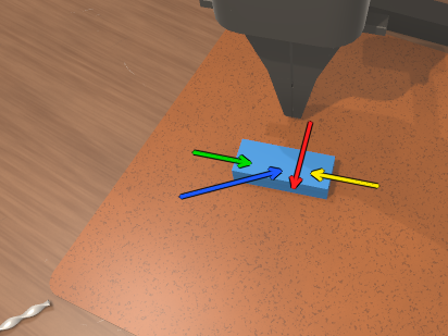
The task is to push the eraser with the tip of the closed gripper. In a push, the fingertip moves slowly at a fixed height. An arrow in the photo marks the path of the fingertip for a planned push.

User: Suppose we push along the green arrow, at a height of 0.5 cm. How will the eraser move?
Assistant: It slides along with almost no turn.
